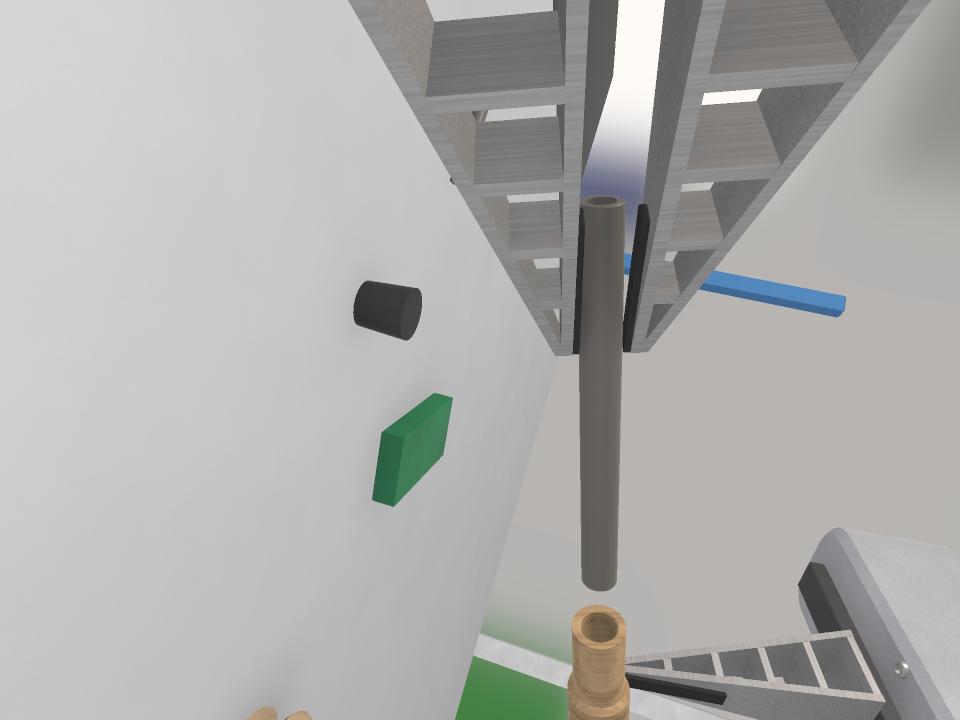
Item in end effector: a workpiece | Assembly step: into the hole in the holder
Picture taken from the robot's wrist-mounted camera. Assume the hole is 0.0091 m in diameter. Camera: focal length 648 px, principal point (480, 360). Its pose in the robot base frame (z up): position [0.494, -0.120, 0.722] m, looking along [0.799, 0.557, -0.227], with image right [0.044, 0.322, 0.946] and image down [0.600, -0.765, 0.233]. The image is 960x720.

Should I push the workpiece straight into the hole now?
Yes. It's lined up and straight, so guide it straight in.

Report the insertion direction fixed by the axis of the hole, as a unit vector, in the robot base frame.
[0.90, -0.40, 0.18]

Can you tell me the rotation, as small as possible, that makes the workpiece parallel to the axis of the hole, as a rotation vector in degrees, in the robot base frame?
[0, 0, 0]
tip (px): (599, 577)
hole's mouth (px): (598, 626)
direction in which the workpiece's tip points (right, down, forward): [0.08, 0.89, 0.46]
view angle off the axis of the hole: 40.3°
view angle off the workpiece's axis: 44.0°
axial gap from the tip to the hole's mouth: 16.6 mm
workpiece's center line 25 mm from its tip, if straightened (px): (599, 495)
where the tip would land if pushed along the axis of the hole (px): (598, 626)
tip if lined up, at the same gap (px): (599, 577)
